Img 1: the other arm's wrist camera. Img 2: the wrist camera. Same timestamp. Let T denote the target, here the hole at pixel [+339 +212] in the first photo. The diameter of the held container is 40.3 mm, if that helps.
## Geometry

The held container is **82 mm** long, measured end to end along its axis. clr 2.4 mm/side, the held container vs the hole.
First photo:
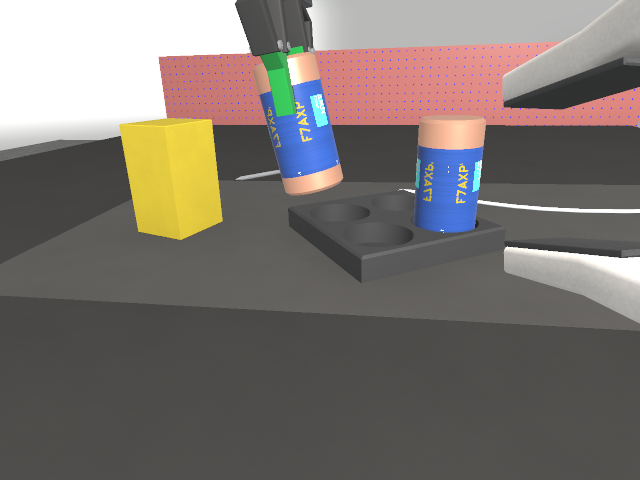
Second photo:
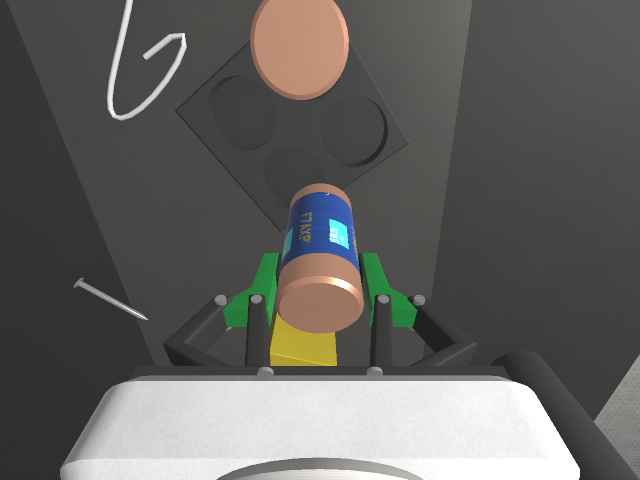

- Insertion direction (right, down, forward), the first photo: [0.02, 0.93, 0.36]
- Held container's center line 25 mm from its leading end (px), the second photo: (320, 232)
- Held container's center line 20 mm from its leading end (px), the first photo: (307, 158)
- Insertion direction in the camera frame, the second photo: [0.00, -0.45, 0.90]
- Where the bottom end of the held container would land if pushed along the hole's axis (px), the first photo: (316, 220)
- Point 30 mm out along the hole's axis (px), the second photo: (288, 192)
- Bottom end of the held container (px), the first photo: (315, 187)
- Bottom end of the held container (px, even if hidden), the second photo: (320, 209)
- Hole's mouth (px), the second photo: (292, 179)
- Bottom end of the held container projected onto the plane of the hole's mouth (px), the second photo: (320, 197)
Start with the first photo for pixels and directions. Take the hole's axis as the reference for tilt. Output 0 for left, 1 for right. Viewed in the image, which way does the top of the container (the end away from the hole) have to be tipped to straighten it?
1
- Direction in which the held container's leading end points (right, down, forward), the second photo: [0.01, -0.63, 0.77]
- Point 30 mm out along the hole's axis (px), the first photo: (339, 171)
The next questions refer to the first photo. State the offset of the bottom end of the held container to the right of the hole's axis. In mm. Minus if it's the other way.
-17
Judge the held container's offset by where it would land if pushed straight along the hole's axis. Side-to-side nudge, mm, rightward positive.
17 mm
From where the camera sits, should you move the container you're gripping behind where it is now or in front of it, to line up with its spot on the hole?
Behind
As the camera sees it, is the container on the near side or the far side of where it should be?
the near side
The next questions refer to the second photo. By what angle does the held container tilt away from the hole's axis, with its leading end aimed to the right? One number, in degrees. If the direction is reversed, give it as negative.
-1.4
